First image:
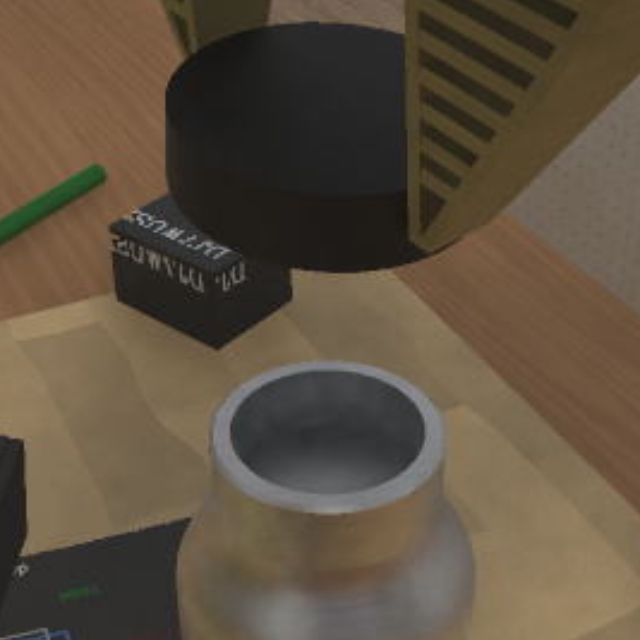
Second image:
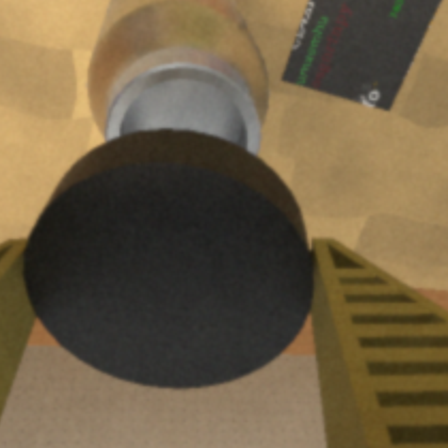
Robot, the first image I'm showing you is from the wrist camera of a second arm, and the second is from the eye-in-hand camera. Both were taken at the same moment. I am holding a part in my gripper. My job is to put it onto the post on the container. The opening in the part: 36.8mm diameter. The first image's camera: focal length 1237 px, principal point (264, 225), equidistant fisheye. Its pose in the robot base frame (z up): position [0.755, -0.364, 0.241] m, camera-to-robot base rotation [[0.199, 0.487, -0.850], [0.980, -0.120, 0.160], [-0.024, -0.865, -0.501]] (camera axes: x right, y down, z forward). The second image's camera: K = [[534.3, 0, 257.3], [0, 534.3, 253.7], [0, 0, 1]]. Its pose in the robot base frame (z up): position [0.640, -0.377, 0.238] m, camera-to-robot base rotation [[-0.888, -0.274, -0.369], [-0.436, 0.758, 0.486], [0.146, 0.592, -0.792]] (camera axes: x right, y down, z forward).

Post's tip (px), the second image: (184, 142)
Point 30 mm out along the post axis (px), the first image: (328, 256)
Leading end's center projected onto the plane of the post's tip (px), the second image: (173, 134)
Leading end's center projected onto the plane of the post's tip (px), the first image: (326, 442)
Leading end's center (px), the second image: (178, 249)
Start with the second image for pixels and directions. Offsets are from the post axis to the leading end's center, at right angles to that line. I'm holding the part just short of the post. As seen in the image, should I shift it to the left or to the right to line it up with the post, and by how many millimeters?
To the right, 2.5 mm
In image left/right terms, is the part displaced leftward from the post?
Yes
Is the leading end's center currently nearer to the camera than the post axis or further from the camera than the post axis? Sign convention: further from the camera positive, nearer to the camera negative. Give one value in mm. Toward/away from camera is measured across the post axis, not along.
-2.2
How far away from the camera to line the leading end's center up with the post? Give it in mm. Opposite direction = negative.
+2.2
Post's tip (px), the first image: (327, 428)
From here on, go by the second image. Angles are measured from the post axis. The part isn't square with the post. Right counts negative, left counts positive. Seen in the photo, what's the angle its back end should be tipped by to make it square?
-7°
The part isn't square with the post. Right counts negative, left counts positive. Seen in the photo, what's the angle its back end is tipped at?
7°
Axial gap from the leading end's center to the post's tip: 44.5 mm
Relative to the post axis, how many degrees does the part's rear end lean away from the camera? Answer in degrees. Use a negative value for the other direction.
-1
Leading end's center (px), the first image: (327, 173)
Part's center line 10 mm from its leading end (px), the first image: (332, 105)
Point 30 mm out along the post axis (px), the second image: (190, 212)
